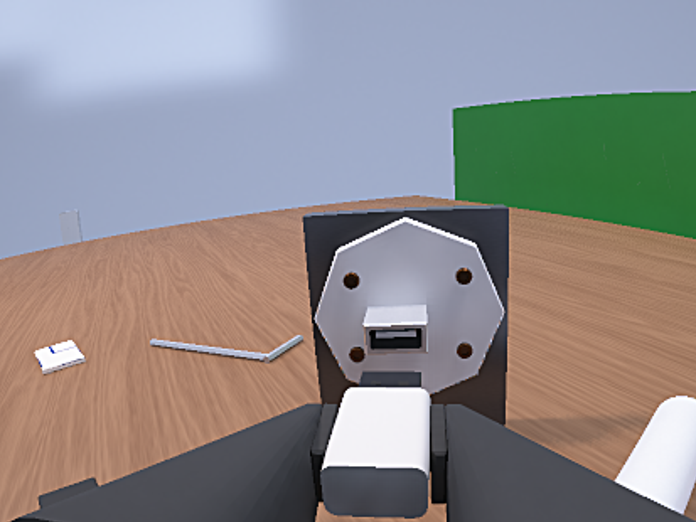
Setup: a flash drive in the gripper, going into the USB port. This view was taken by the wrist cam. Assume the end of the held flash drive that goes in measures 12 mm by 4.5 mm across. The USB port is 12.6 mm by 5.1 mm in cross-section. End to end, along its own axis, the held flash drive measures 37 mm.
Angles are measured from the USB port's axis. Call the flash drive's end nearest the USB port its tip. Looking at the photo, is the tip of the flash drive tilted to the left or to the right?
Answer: To the right.

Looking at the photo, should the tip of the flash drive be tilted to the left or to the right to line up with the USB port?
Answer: To the left.

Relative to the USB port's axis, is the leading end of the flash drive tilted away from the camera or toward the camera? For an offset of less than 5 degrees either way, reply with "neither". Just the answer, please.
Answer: neither

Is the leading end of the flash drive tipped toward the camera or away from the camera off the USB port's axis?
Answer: Toward

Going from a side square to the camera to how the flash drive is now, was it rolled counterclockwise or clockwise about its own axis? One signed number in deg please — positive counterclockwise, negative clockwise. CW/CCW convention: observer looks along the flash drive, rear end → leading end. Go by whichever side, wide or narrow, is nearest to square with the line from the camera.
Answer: 9

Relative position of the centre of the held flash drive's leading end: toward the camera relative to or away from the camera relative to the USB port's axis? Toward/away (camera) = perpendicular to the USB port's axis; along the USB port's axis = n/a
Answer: Away

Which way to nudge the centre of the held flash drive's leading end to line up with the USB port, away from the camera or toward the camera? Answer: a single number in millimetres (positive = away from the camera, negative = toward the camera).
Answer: -1
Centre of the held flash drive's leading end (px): (391, 380)
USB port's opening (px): (395, 339)
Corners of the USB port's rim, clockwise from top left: (369, 330), (421, 328), (422, 348), (370, 349)
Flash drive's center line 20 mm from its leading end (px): (383, 431)
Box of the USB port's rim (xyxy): [369, 328, 422, 349]
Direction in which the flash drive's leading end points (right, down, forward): [0.03, -0.36, 0.93]
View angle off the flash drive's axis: 26 degrees
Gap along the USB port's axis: 21 mm
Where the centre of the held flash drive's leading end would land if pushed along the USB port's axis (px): (395, 344)
